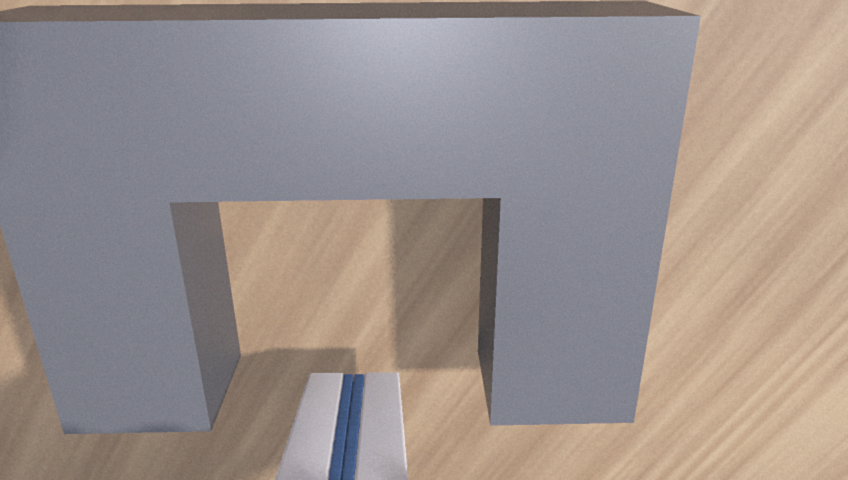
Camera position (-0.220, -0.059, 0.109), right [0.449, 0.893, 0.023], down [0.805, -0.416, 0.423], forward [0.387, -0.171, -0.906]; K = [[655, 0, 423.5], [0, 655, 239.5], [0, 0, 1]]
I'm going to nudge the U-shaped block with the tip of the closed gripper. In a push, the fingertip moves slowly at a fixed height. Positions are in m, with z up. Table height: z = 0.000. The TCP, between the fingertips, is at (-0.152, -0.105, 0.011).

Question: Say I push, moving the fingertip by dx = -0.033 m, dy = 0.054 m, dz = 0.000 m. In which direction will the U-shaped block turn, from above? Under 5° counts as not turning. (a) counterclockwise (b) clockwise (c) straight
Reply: a
